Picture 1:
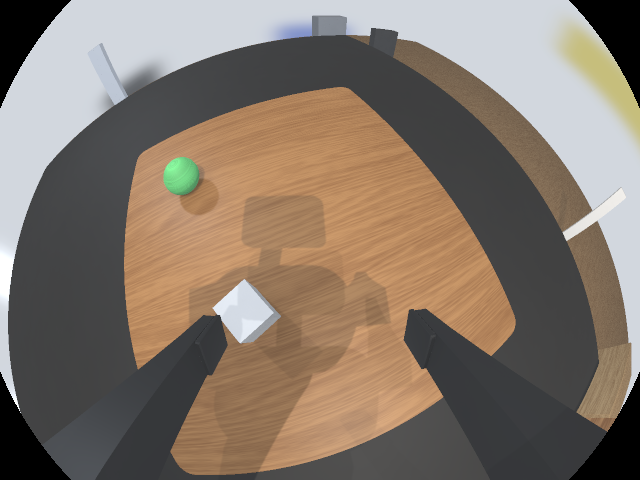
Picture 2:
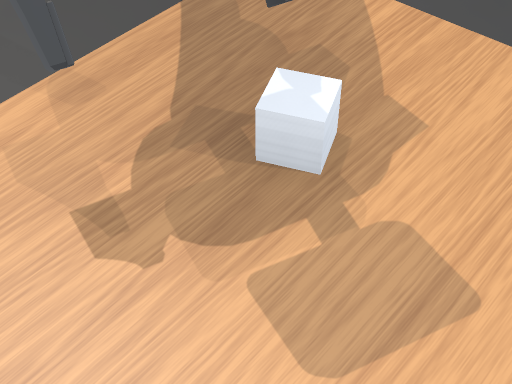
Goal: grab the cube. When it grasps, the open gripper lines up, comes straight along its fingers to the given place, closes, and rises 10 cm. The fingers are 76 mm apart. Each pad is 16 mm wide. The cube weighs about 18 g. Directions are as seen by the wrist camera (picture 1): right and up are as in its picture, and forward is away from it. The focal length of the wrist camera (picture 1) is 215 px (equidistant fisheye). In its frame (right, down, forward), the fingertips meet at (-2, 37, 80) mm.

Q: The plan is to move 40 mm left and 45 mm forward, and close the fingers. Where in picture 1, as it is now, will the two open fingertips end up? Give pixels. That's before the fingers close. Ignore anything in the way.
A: (199, 296) and (313, 298)

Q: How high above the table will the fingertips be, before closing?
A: 18 mm

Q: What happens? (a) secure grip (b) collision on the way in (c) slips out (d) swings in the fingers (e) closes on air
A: a
